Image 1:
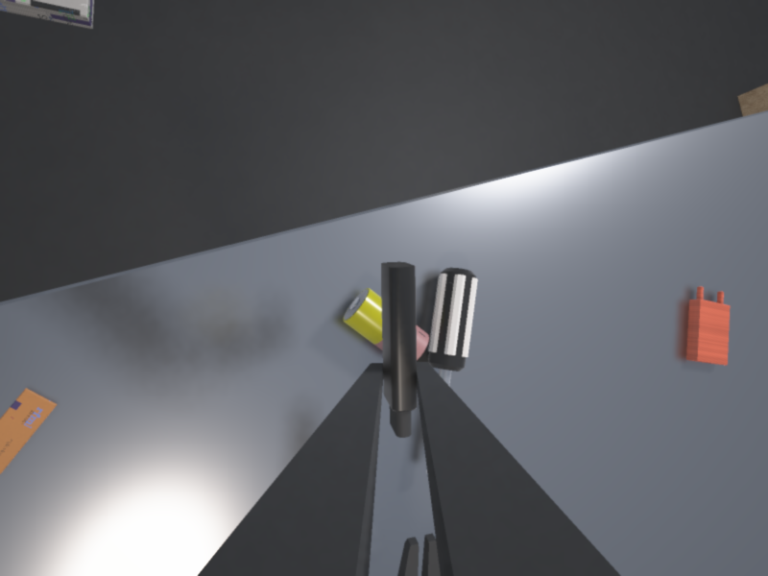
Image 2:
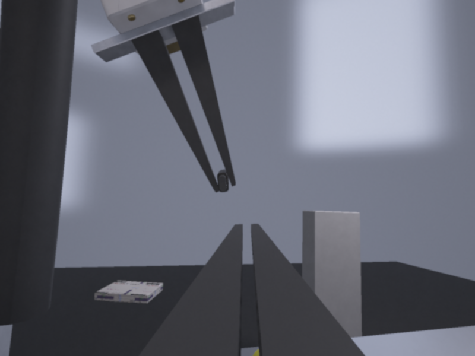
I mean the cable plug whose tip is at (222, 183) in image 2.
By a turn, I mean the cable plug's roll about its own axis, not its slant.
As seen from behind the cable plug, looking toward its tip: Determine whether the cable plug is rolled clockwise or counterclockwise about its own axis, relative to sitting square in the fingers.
counterclockwise
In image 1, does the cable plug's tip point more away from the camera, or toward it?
away
